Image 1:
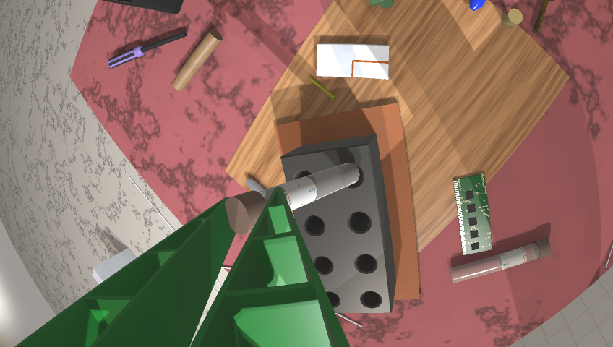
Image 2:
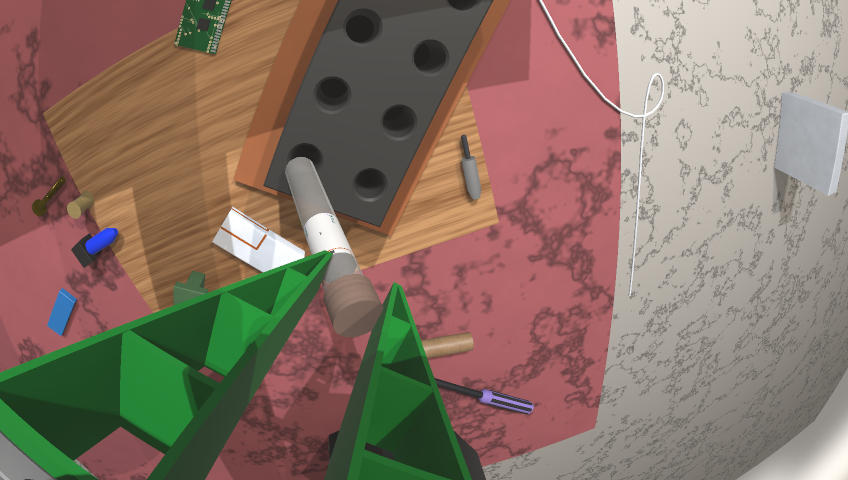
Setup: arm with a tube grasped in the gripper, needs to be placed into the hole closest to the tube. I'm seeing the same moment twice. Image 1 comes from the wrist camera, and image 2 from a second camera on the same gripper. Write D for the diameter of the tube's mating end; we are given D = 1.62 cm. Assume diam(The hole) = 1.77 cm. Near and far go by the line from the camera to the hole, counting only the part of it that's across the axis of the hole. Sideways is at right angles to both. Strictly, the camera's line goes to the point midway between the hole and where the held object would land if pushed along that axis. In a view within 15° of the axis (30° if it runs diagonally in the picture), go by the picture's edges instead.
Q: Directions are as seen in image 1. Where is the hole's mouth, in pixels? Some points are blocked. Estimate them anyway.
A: [351, 175]

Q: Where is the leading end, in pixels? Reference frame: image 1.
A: [350, 172]

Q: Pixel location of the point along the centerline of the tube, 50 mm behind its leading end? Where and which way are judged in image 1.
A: [310, 188]

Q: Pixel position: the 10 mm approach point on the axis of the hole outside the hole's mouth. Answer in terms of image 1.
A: [348, 179]

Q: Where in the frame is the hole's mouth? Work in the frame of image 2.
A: [305, 160]

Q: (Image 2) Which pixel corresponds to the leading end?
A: [299, 169]

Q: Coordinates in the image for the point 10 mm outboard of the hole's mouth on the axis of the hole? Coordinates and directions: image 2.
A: [303, 166]

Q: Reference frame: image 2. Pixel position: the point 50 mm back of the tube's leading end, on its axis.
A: [319, 222]

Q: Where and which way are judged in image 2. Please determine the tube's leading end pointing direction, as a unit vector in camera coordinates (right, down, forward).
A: [-0.41, -0.61, 0.67]

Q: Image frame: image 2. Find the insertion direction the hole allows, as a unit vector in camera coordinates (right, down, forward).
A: [-0.18, -0.46, 0.87]

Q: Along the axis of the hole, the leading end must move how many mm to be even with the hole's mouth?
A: 6 mm

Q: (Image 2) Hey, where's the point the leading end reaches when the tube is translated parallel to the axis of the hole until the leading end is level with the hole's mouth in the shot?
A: [300, 165]

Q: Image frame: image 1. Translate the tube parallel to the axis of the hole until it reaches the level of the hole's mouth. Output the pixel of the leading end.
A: [352, 170]

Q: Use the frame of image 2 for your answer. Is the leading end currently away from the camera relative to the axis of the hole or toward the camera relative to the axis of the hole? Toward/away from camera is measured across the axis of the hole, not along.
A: away

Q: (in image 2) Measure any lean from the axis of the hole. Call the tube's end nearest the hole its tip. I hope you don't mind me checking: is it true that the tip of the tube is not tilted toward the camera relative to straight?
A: No

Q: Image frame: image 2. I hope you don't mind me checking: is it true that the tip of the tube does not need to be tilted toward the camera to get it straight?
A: Yes

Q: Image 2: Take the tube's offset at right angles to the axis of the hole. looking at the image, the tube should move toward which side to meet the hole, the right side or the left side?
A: the right side

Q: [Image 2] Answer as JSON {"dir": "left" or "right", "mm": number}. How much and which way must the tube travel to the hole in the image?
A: {"dir": "right", "mm": 2}

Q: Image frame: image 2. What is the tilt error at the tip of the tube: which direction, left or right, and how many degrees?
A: Left, 18°

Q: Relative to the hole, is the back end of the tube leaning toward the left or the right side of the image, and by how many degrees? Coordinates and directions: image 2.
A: Toward the right side, 18 degrees

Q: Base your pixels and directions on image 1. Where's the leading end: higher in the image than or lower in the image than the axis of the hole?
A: higher

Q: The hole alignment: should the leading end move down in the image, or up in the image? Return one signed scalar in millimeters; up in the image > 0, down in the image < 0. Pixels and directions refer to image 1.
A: -4
